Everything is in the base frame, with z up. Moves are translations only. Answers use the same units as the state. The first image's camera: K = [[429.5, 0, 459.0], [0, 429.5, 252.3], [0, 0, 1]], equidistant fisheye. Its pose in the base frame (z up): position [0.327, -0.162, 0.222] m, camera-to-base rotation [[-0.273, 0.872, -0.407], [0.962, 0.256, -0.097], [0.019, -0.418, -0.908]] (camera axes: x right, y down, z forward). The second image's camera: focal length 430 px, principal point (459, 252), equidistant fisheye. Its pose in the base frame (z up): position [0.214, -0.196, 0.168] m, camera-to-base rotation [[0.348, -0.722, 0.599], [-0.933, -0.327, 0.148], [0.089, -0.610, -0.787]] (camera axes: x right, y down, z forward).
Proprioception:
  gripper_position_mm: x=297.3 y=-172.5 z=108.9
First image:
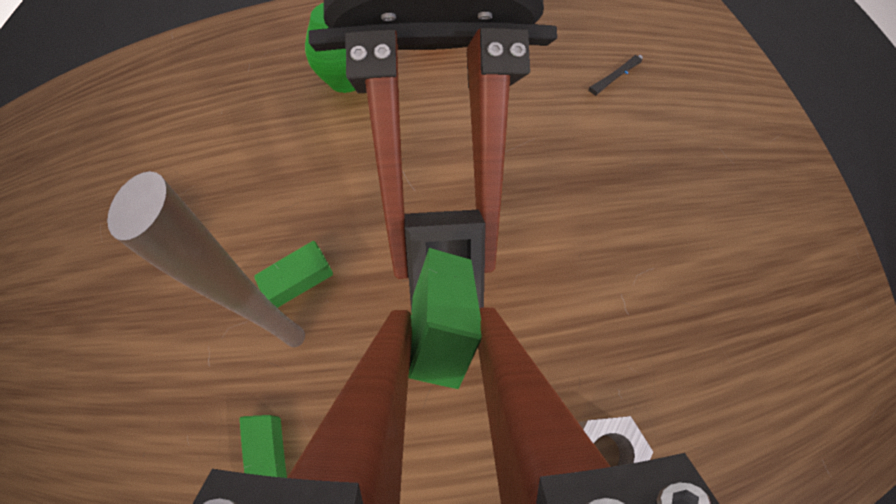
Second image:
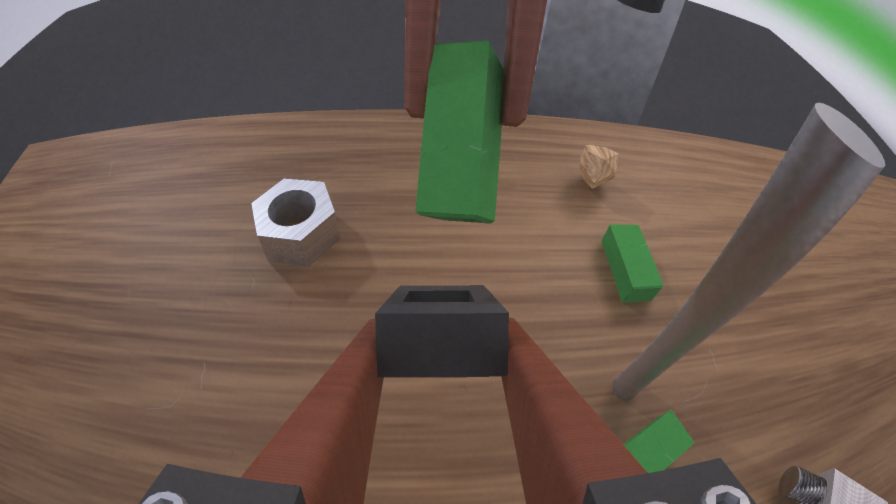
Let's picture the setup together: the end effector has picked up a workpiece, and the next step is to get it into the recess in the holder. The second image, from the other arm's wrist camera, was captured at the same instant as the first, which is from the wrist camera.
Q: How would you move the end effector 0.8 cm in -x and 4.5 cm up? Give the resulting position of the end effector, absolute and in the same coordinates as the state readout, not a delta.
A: x=289.3 y=-172.5 z=153.9
